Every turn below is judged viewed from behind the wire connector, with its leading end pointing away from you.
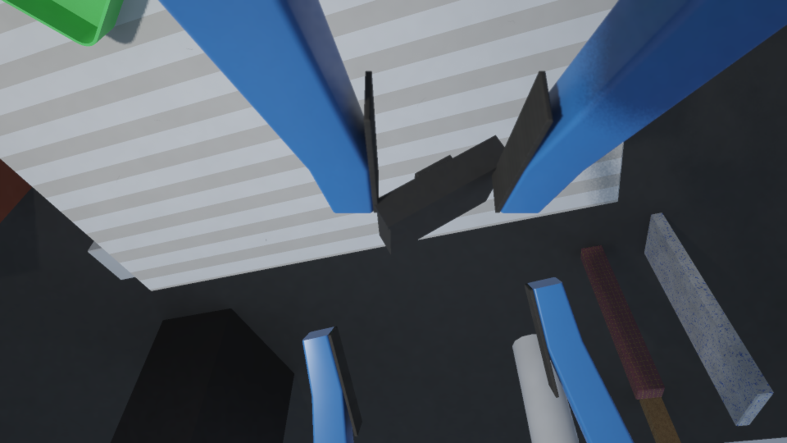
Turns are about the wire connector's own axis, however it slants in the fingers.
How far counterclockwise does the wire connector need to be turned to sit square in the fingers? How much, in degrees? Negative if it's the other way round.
-30.1
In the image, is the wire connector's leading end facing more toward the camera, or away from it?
away
